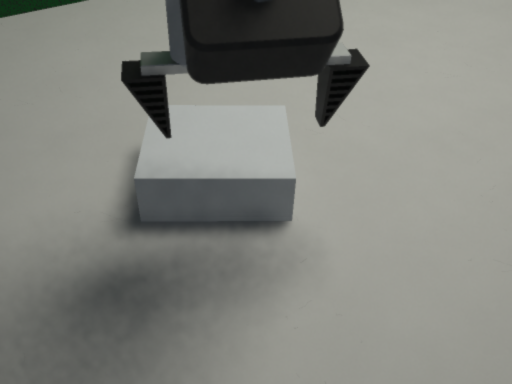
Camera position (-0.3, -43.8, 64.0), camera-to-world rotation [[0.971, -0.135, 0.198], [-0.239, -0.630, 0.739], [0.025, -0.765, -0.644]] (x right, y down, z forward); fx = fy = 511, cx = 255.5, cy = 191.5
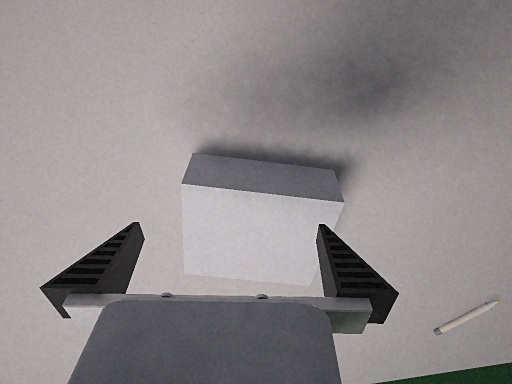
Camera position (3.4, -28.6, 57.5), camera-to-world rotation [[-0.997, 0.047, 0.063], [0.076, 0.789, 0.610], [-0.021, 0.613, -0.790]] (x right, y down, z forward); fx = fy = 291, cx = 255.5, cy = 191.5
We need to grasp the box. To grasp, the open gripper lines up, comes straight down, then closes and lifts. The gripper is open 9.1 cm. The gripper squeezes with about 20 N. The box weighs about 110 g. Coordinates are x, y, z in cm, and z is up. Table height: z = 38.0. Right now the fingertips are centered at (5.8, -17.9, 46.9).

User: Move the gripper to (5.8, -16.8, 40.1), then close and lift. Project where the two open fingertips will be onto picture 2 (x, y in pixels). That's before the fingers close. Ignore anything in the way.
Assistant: (178, 174) and (304, 175)

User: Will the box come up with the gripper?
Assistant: No.

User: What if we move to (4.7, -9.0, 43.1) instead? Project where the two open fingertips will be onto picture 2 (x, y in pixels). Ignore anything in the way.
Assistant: (205, 274) and (319, 276)

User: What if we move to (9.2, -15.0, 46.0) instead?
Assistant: (108, 256) and (257, 258)

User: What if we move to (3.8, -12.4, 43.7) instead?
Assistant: (208, 252) and (335, 253)
